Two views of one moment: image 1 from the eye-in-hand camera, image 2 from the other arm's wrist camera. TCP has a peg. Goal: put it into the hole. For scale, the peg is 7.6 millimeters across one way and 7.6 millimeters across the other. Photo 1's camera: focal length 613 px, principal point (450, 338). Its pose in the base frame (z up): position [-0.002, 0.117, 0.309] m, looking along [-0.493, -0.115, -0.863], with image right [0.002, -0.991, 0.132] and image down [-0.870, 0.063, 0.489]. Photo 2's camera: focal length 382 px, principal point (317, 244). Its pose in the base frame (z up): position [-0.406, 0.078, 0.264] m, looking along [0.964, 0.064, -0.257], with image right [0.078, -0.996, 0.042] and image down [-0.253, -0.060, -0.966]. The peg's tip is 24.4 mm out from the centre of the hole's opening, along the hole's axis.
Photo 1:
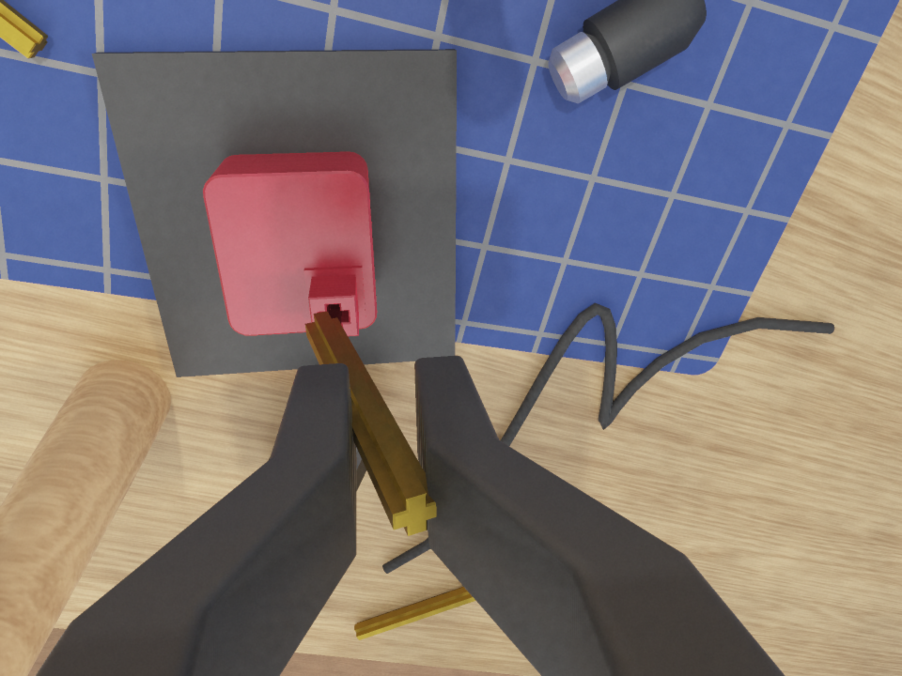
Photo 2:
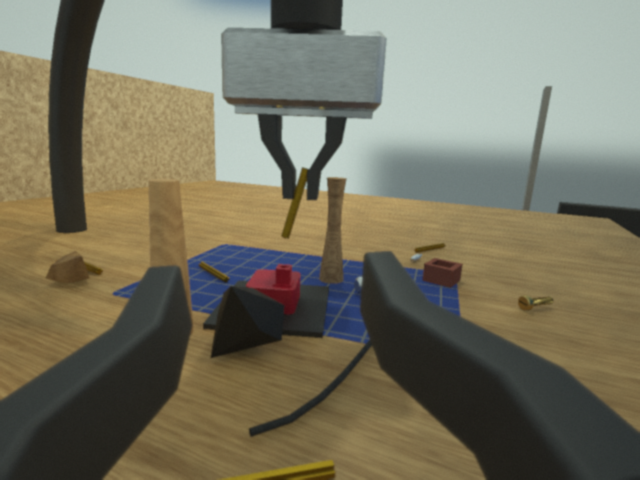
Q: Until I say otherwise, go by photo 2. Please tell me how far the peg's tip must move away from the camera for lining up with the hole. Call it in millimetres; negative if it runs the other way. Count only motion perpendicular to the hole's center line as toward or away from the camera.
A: -10.6

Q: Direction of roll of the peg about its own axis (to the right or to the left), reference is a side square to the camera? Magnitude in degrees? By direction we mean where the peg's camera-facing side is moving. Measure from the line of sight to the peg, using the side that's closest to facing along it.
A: Hard to tell from this view: probably between 22 degrees left and 33 degrees right. A closer look or another angle would help.

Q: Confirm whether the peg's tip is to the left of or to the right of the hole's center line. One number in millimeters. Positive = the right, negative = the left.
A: 0.5

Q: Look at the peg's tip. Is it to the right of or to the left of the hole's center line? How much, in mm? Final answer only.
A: right, 0.5 mm

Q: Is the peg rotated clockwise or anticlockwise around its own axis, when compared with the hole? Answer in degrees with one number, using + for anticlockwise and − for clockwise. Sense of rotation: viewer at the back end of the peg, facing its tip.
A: 0

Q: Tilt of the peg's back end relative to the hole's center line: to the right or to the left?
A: right

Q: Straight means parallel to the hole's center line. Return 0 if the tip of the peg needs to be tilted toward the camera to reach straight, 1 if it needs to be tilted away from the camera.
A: 0

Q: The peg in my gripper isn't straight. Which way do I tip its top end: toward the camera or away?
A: Away from the camera.
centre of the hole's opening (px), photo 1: (334, 317)
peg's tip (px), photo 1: (321, 326)
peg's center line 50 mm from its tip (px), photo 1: (386, 454)
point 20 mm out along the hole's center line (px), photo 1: (331, 354)
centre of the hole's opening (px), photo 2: (283, 266)
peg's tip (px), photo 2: (285, 237)
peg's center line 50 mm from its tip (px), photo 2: (301, 185)
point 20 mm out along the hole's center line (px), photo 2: (284, 245)
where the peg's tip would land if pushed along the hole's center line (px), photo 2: (284, 262)
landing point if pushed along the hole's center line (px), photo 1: (326, 283)
